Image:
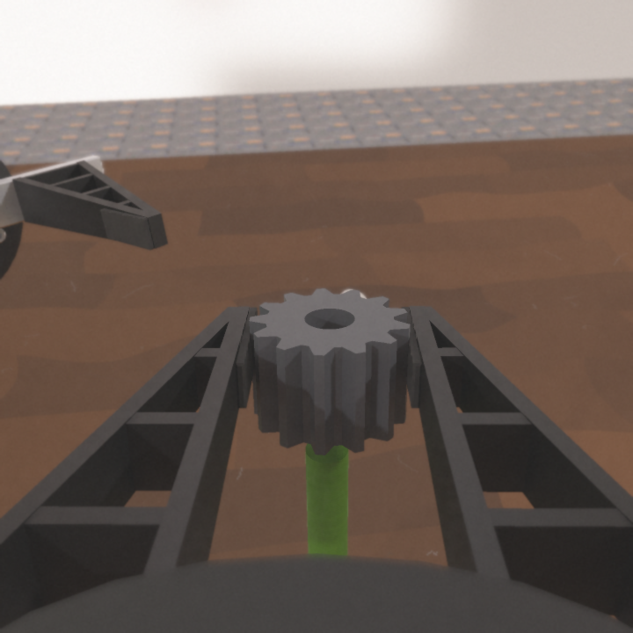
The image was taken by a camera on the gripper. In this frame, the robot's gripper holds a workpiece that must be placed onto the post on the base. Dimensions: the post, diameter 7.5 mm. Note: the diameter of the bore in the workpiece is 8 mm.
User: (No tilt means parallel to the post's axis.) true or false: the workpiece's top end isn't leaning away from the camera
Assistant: false
